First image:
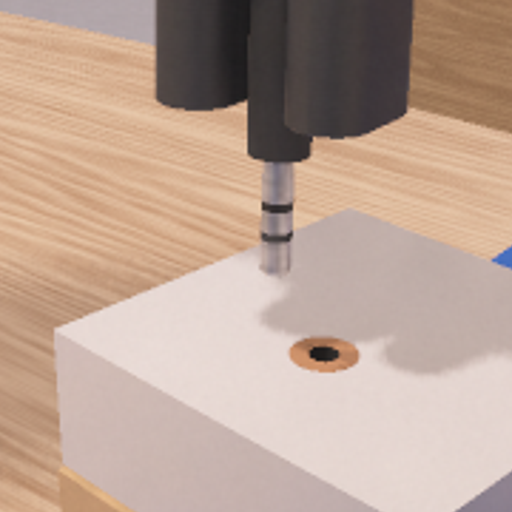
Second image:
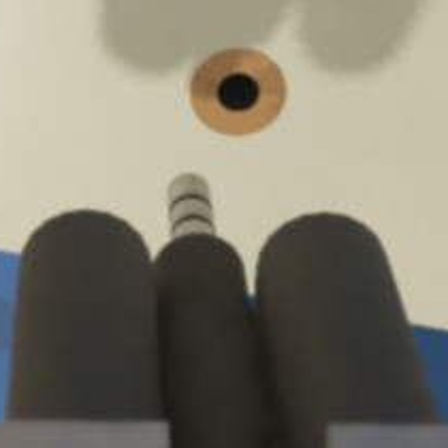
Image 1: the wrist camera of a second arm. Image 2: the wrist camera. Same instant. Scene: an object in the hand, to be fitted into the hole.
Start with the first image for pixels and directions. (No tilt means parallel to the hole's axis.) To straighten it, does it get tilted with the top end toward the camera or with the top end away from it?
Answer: Top toward

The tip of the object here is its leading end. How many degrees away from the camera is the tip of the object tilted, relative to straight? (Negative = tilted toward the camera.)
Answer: -3°

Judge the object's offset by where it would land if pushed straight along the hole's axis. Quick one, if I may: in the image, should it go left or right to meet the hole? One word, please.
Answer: right

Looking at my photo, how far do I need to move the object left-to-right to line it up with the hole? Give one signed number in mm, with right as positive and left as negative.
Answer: +5.9 mm
